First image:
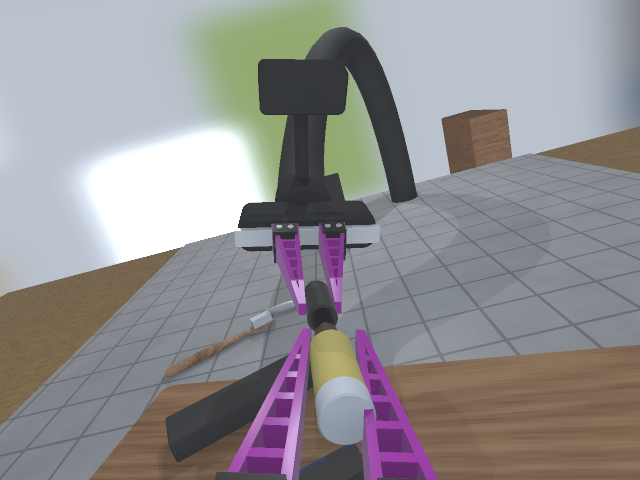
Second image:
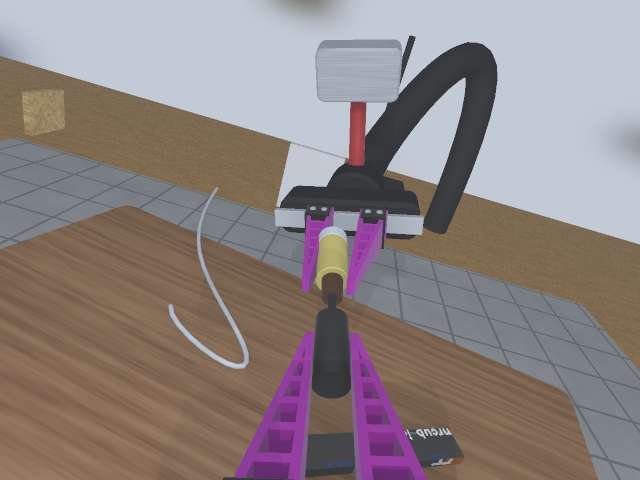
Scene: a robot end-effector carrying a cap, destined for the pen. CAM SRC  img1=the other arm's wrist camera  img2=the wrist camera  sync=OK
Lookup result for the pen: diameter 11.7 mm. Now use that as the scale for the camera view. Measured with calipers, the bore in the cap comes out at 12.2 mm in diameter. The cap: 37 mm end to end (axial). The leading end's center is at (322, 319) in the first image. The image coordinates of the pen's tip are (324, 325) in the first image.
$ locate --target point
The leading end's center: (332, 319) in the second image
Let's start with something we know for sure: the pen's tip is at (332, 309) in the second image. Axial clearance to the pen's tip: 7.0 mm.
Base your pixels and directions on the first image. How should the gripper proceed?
It's lined up and straight, so guide it straight on.
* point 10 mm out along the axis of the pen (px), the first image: (322, 316)
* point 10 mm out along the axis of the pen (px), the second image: (331, 324)
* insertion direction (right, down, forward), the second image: [0.03, -0.51, 0.86]
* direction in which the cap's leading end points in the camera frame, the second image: [0.03, -0.51, 0.86]
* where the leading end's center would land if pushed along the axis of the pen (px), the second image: (332, 309)
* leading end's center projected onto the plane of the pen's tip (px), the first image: (324, 325)
